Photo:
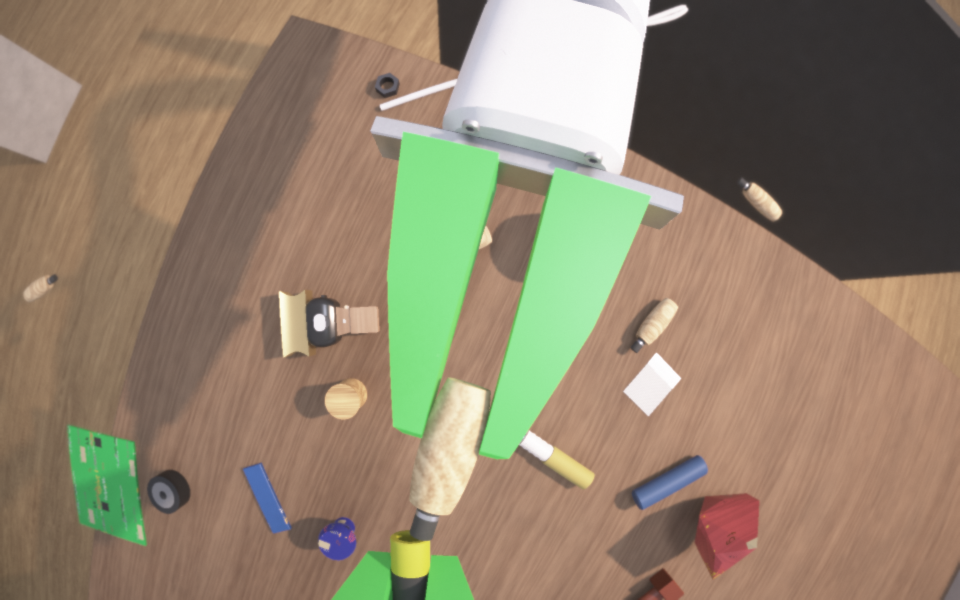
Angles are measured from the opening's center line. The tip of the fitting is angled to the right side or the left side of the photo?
It is angled to the left side.
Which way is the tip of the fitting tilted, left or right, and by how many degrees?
Left, 17 degrees
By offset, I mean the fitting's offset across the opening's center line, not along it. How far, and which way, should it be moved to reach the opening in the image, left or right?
3.1 mm left
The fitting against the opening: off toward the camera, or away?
toward the camera
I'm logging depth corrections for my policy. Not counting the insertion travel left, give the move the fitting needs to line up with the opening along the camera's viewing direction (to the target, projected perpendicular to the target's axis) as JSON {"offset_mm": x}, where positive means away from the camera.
{"offset_mm": 1.9}
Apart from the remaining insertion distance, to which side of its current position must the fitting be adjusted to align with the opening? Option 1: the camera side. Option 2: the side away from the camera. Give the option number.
2
